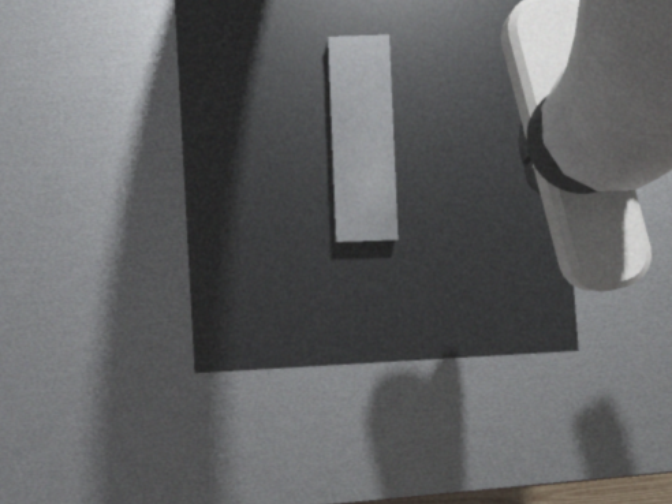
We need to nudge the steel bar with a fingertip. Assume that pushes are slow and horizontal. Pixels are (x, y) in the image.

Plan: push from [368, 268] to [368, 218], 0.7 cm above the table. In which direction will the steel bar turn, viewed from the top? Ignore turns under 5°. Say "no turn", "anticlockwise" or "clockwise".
no turn
